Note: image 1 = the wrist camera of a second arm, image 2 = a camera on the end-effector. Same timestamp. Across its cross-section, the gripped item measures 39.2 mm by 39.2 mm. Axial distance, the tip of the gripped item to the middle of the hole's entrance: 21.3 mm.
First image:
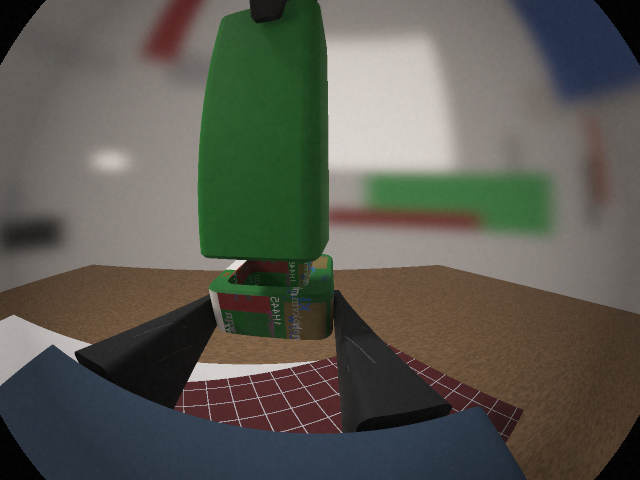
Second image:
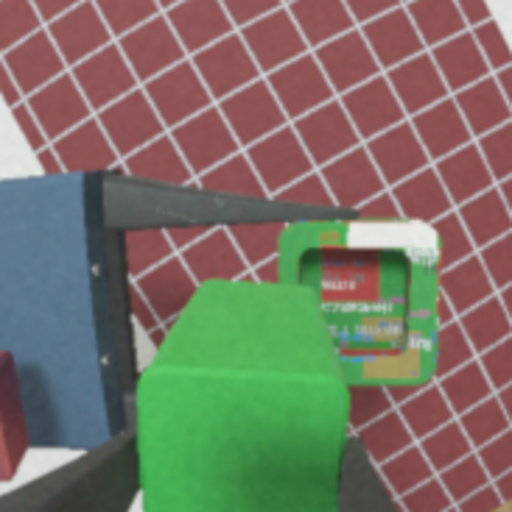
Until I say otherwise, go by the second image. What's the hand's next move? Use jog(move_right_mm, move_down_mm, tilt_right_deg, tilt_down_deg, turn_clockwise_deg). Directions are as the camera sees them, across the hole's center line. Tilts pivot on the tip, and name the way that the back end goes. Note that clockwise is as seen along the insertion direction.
jog(32.4, -7.7, -6, 0, -4)

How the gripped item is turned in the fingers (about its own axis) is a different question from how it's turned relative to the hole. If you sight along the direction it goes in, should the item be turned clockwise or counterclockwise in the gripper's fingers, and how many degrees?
Counterclockwise, 4 degrees

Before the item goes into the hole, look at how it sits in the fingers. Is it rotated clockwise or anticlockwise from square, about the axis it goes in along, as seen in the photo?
It's rotated clockwise from square.
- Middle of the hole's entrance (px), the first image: (273, 269)
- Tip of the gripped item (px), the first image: (271, 248)
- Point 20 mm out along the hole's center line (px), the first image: (271, 232)
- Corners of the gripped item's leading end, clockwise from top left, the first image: (200, 257), (246, 240), (326, 241), (315, 262)
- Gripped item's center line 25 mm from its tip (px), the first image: (270, 178)
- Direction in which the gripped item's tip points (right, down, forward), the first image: [0.00, 0.99, 0.15]
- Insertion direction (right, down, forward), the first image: [0.00, 0.97, 0.25]
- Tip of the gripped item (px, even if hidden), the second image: (255, 340)
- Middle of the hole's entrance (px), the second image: (354, 303)
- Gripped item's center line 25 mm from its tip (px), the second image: (252, 363)
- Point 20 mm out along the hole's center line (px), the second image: (355, 316)
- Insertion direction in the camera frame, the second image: [-0.03, -0.20, 0.98]
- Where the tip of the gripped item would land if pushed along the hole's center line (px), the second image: (263, 324)
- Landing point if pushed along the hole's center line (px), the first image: (275, 300)

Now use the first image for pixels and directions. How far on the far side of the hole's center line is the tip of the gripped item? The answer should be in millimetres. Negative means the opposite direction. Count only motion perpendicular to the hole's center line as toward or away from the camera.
-33.3
